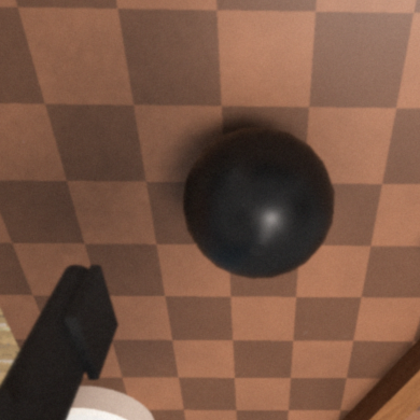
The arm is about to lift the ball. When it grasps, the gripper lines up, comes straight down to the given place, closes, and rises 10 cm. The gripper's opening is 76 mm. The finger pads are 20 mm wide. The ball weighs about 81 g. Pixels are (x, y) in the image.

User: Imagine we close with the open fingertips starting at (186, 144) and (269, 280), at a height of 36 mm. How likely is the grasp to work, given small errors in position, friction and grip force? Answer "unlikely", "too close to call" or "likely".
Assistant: likely
